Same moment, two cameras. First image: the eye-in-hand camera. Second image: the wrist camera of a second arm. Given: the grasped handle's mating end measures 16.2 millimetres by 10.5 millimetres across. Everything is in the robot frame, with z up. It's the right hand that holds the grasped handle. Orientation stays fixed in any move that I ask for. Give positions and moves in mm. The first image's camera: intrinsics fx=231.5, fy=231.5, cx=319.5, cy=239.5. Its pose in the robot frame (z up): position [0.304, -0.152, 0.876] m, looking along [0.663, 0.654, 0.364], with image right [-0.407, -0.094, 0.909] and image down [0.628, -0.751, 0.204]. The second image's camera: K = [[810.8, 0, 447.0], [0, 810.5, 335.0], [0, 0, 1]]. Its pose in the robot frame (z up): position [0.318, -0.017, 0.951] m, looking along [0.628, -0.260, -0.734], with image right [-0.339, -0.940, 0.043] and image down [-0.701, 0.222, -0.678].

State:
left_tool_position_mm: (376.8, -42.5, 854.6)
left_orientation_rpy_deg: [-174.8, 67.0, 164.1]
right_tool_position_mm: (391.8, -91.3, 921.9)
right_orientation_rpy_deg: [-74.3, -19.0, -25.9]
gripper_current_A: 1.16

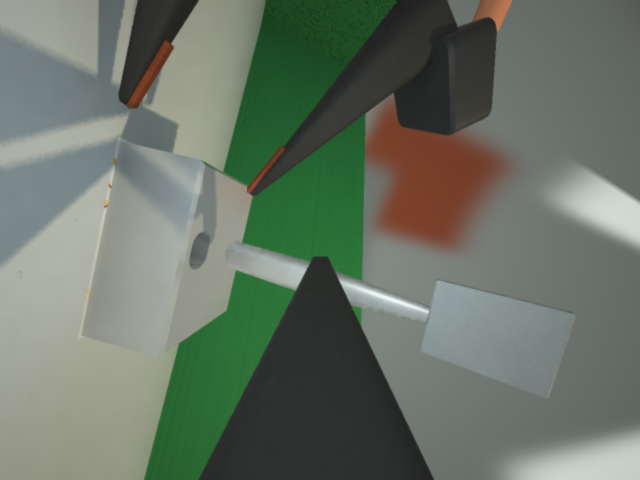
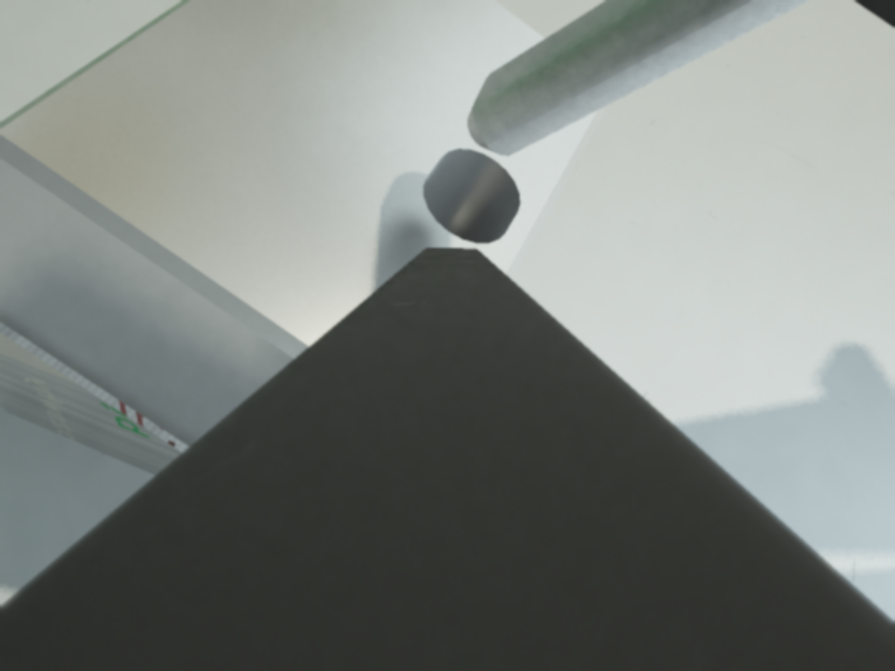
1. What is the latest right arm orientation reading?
[-74.3, -19.0, -25.9]

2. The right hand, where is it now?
(391.8, -91.3, 921.9)
